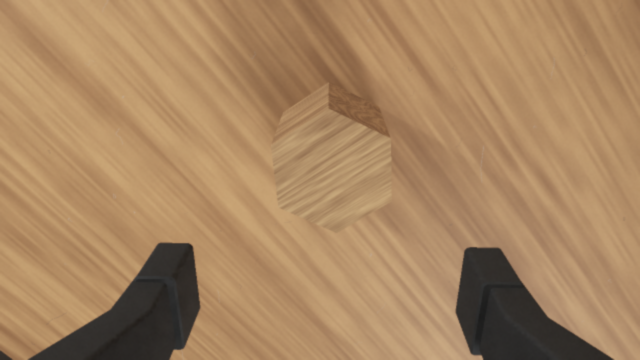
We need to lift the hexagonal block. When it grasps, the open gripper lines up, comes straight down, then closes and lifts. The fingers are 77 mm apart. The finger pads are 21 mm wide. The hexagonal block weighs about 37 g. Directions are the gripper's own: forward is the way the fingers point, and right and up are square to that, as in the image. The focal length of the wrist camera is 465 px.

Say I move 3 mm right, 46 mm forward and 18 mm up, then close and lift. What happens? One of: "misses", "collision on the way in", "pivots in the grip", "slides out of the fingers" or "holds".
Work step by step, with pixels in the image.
Open fingertips: (233, 163) and (442, 166)
Their height above the table: 34 mm
Way in: clear.
The fingers overlap it by 10 mm from their tips.
Width at the pads: 41 mm
Once gripped, the pads press on it head-on.
Weight: about 37 g
Center of mass: (332, 153), 0 mm horizontally from the middle of where it's gripped
The pads can hold that.
Answer: holds

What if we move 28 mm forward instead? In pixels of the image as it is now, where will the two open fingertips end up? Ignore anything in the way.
(218, 230) and (438, 233)

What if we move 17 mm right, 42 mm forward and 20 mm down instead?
(272, 259) and (469, 262)

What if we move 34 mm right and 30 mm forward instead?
(314, 228) and (534, 231)

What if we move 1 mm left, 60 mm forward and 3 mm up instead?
(233, 185) and (421, 187)

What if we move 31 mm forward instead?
(220, 225) and (436, 228)

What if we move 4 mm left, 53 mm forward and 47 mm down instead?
(231, 295) and (406, 298)

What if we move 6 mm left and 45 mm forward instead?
(212, 208) and (413, 210)

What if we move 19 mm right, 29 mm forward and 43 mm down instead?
(276, 326) and (475, 330)
